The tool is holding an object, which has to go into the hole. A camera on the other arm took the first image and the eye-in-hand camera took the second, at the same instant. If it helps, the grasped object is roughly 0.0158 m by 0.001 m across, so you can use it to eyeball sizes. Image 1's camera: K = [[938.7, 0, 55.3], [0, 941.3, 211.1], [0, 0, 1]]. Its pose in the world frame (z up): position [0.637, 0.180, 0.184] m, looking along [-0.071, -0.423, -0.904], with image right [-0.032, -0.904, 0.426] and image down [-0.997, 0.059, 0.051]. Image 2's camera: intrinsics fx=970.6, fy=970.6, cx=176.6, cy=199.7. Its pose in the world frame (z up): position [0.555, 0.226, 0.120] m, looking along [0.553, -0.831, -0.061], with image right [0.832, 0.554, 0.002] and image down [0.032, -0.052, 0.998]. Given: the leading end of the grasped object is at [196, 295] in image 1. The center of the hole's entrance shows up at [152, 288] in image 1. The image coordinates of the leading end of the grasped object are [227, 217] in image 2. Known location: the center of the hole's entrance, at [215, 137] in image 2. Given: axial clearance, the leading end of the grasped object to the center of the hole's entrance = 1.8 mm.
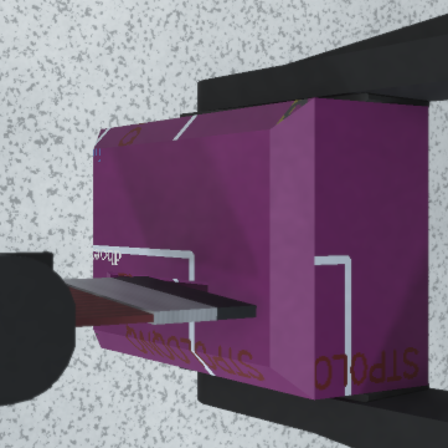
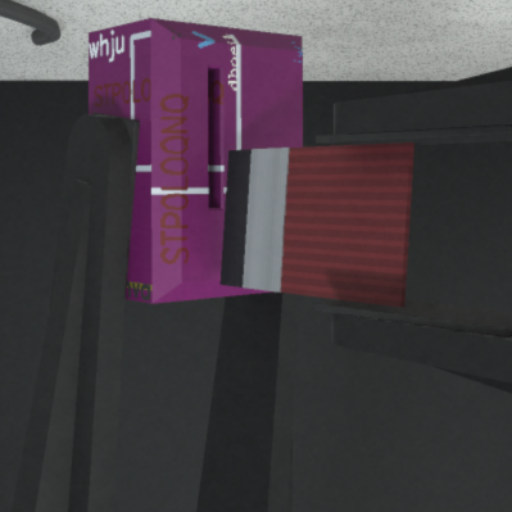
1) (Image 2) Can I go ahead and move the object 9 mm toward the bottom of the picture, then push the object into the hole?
Not yet. That move goes the wrong way. Roll the object 5° counterclockwise, as seen from its tail end. Move the object 9 mm toward the top of the picture. Then slide it straight in.
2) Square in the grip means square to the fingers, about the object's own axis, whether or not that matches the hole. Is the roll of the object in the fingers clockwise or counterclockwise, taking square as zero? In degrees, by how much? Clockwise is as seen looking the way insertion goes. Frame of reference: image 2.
clockwise, 4°
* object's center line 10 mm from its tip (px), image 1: [99, 300]
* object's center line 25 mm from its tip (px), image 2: [394, 224]
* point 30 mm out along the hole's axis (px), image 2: [419, 125]
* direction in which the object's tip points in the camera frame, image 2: [-0.60, -0.01, 0.80]
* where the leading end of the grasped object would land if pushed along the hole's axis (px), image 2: [217, 217]
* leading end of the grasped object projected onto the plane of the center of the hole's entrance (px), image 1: [213, 294]
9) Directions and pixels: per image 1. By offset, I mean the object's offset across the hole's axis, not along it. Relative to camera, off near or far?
Near
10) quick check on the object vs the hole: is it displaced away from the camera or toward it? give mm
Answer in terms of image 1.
toward the camera, 9 mm
